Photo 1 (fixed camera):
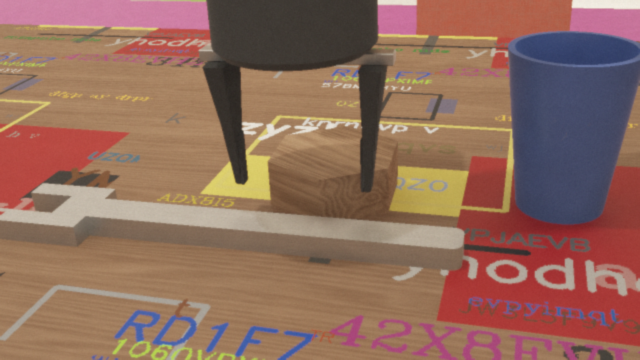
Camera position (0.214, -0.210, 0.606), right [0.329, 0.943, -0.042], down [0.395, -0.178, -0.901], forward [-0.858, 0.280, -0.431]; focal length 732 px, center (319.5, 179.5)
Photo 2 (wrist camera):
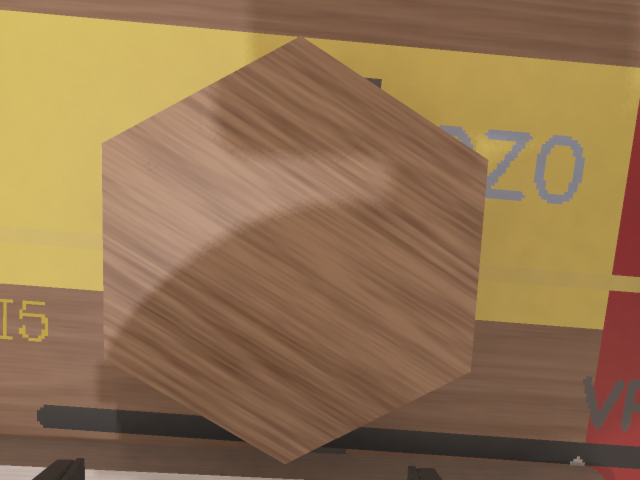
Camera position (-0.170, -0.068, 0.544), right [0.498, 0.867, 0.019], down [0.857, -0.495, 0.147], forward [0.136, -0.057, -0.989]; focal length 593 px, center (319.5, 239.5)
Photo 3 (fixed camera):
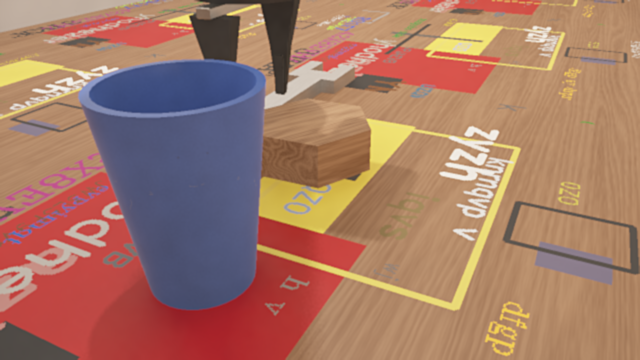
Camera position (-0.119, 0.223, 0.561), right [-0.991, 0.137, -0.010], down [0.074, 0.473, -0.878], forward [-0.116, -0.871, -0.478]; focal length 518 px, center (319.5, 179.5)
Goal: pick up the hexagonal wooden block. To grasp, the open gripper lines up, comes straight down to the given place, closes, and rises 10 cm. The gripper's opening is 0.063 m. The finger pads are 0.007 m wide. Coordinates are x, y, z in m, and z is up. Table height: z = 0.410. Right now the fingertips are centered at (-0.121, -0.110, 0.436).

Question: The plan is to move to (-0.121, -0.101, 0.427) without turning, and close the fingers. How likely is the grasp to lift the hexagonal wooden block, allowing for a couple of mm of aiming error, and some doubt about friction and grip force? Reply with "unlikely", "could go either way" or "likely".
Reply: unlikely
